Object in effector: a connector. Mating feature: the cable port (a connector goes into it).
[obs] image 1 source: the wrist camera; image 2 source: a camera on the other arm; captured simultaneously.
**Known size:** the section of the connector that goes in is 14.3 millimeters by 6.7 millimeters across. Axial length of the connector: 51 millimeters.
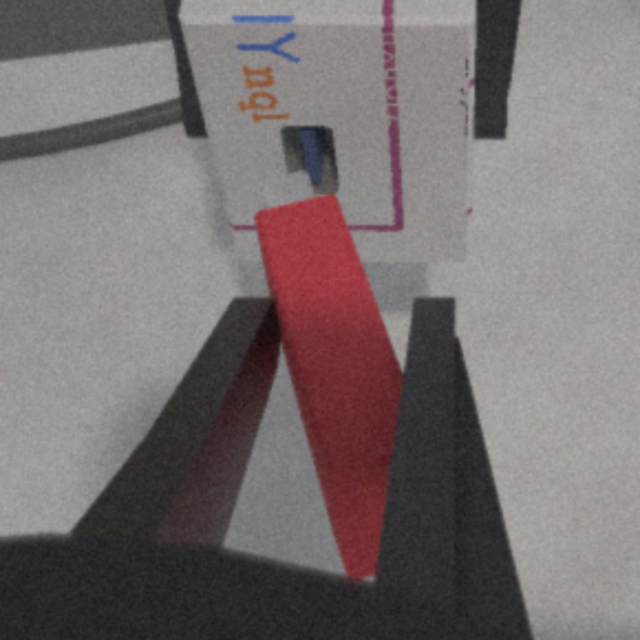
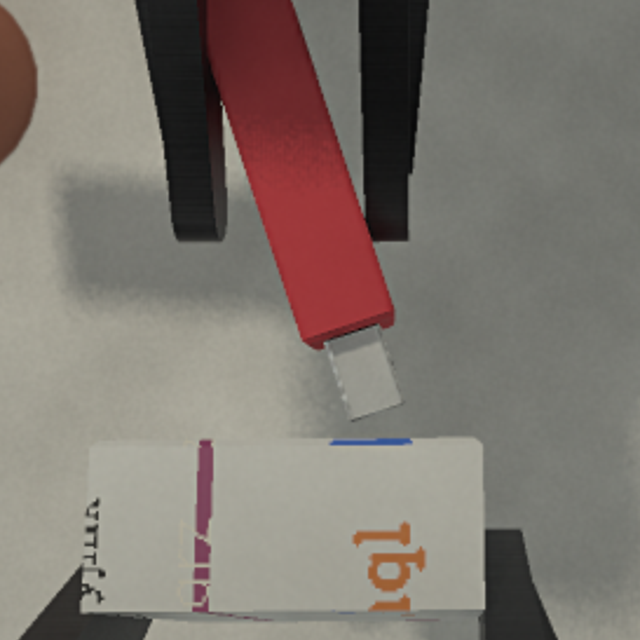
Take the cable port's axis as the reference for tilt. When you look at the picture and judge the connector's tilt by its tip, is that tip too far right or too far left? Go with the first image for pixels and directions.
The tip is too far left.

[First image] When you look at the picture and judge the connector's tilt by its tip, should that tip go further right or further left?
The tip should go further right.

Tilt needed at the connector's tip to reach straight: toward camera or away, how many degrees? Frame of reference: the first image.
Toward, 15°

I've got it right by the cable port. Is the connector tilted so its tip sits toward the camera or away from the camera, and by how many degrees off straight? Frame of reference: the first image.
Tip away from the camera, 15°

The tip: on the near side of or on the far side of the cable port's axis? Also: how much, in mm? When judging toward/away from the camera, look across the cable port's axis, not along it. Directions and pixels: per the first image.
far side, 3 mm

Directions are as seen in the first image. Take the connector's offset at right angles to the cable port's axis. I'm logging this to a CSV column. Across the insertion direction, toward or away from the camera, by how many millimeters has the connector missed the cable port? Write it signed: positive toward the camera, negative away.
-3
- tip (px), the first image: (289,213)
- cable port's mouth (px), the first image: (311,161)
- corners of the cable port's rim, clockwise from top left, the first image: (279,126), (332,126), (340,194), (291,193)
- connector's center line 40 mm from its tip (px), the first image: (360,433)
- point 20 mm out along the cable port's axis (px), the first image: (298,278)
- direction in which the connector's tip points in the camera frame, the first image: [-0.30, -0.59, 0.75]
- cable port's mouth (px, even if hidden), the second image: (355,475)
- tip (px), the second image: (378,412)
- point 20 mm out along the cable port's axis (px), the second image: (357,307)
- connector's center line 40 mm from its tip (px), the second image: (271,91)
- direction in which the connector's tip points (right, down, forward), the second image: [0.32, 0.95, 0.00]
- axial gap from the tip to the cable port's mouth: 8 mm
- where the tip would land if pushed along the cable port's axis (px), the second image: (378,477)
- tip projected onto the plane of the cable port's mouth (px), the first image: (294,170)
